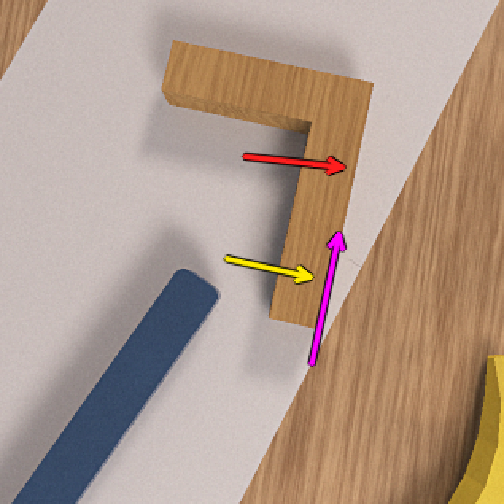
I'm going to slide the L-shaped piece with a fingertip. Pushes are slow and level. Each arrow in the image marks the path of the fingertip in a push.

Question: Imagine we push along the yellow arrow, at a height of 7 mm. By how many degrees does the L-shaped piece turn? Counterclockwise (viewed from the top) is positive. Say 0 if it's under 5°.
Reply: 17
